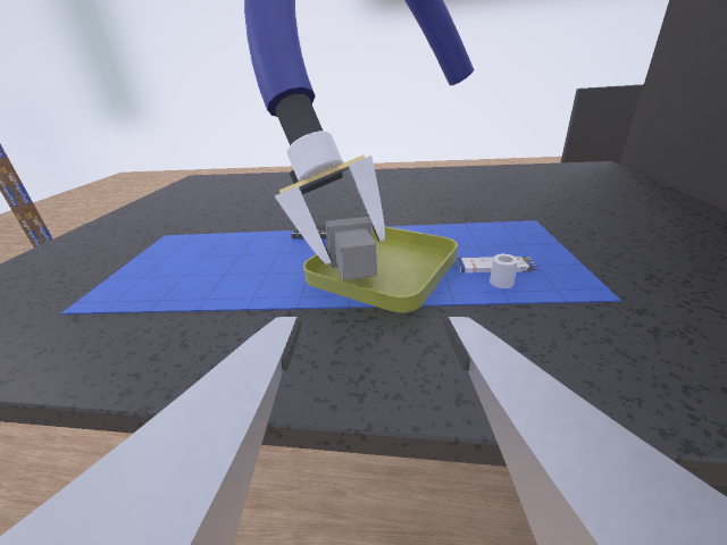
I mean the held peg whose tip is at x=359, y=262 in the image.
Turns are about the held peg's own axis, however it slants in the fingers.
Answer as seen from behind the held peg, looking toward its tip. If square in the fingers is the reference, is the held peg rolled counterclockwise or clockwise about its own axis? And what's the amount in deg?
18° counterclockwise
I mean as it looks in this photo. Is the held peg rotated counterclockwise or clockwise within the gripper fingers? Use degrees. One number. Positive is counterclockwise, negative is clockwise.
-18
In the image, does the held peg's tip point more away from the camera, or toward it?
Toward
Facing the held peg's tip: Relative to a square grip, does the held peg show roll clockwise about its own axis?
Yes
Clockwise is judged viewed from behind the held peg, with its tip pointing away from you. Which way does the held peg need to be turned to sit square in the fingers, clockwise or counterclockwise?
Clockwise
